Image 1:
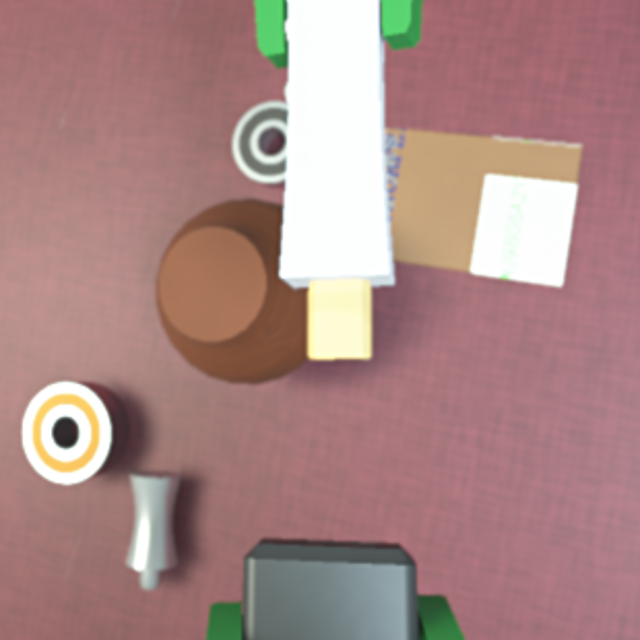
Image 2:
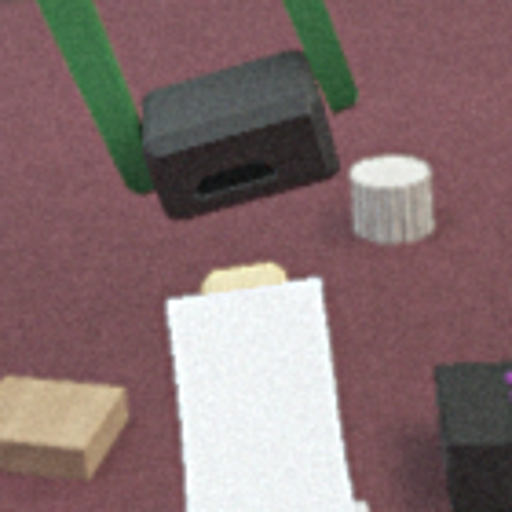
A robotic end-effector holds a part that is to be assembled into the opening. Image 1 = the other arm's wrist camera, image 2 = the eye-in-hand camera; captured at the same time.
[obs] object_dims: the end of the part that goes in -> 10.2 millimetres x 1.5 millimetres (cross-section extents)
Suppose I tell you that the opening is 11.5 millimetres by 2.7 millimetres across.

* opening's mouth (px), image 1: (340, 542)
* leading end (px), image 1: (339, 358)
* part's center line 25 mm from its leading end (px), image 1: (338, 209)
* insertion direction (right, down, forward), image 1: [-0.02, 0.97, -0.22]
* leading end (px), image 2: (242, 272)
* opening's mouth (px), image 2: (233, 179)
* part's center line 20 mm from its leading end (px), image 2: (254, 368)
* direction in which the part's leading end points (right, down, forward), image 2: [0.02, -0.29, 0.96]
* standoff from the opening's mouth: 29 mm
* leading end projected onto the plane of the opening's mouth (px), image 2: (228, 160)
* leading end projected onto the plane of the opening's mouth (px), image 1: (339, 544)
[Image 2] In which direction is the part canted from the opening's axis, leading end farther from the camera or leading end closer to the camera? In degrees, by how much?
1.0 degrees farther
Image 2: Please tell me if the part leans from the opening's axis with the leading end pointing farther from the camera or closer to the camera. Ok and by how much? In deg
1.0 degrees farther
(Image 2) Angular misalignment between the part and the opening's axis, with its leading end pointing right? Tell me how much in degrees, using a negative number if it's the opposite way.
0.1
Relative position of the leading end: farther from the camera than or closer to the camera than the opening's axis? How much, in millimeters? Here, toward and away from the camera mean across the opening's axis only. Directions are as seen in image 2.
3 mm closer
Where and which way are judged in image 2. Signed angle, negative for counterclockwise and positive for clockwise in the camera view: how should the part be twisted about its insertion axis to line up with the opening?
-8.1°
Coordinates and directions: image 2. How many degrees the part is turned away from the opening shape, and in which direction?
8.1° clockwise
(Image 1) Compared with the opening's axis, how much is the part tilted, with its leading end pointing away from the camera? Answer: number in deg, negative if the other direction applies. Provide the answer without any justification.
1.0
